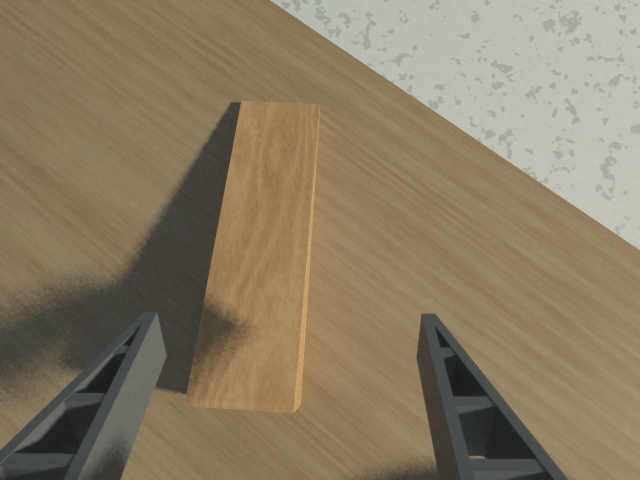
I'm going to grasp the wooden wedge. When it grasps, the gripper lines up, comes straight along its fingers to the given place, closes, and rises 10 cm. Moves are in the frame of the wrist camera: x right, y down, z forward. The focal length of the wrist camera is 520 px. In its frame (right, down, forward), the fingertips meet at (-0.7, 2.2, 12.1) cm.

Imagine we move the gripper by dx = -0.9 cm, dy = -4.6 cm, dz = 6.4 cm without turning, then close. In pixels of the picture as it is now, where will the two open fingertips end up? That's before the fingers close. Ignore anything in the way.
(191, 174) and (359, 174)

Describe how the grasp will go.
It's held firmly, and lifts cleanly.
